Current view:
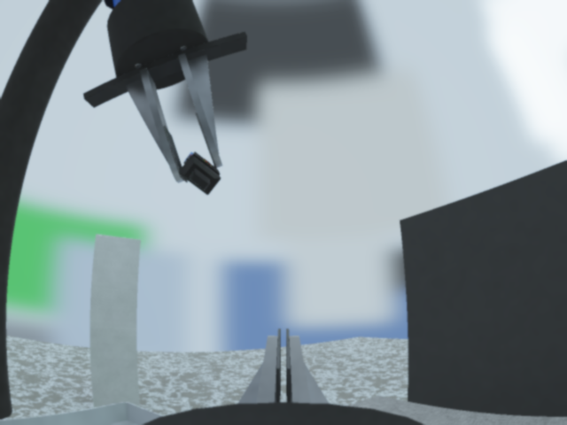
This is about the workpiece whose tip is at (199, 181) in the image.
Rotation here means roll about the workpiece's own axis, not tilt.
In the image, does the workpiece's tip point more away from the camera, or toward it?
toward
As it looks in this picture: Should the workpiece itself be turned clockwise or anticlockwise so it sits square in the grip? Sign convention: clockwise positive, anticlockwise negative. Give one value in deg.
31
